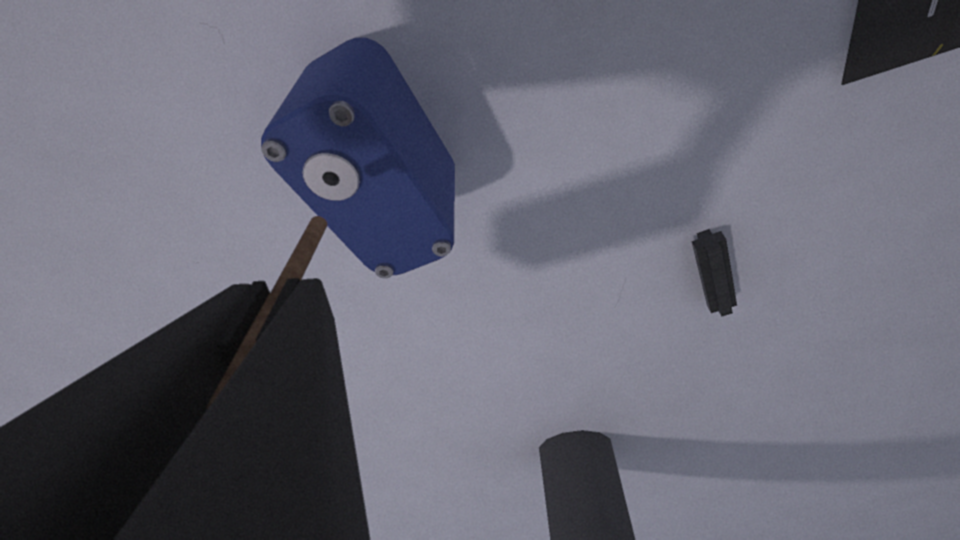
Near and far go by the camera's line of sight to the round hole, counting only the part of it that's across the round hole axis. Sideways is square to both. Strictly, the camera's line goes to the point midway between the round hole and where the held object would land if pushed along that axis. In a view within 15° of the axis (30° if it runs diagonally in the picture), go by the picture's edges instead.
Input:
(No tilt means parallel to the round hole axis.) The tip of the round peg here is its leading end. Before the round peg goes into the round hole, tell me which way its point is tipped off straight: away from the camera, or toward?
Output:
Away
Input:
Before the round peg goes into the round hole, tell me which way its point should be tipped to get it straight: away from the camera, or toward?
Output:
Toward
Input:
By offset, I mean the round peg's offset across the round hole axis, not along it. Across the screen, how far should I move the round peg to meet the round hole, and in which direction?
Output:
1 mm to the left
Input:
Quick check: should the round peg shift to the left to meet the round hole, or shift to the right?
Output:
It should shift to the left.
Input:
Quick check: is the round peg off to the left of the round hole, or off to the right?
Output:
It's off to the right.
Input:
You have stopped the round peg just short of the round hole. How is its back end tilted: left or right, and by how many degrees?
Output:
Left, 4°
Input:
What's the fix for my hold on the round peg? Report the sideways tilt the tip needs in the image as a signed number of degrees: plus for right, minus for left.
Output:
-4°
